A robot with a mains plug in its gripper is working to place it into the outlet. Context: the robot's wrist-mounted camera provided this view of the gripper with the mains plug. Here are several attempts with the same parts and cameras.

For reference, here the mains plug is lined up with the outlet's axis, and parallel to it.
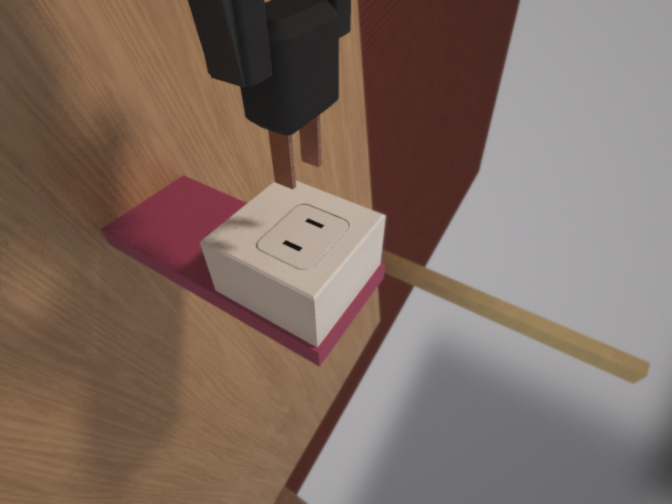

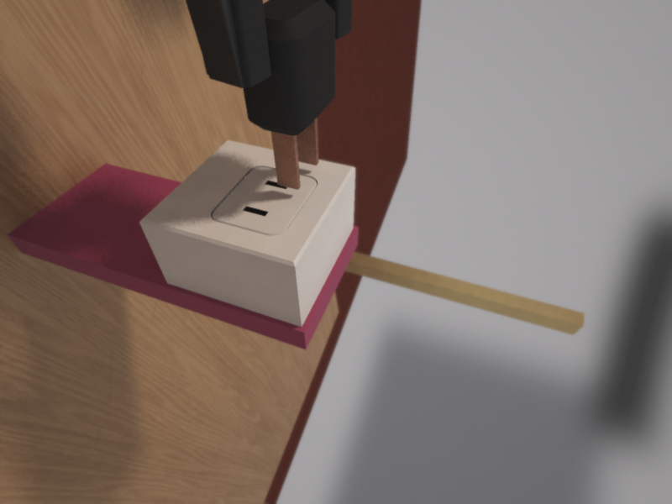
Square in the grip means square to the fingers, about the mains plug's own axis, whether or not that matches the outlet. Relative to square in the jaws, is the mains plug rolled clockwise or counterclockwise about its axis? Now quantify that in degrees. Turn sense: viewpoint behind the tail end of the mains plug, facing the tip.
counterclockwise, 11°
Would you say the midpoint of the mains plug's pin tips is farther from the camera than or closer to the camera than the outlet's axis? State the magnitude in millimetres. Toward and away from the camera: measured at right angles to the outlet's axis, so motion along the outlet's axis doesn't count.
farther, 6.2 mm
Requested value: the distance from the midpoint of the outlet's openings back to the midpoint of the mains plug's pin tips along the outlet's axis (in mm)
2.3 mm

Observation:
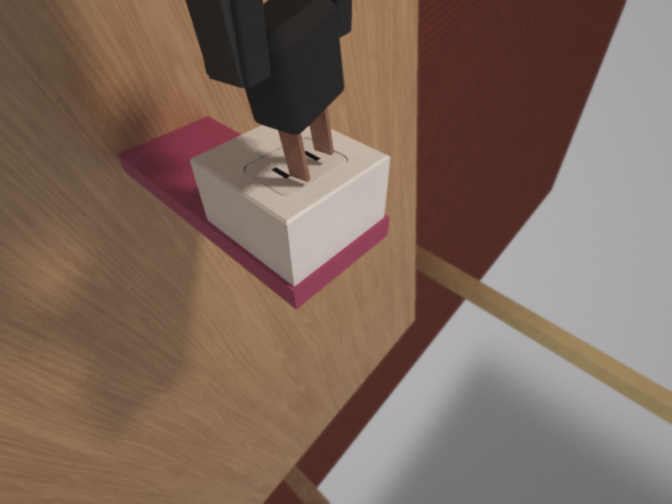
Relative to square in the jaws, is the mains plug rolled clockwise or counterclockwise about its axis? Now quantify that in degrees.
0°
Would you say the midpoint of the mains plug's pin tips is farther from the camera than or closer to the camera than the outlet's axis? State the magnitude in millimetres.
closer, 4.9 mm
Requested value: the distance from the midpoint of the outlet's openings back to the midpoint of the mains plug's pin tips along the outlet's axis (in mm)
2.6 mm
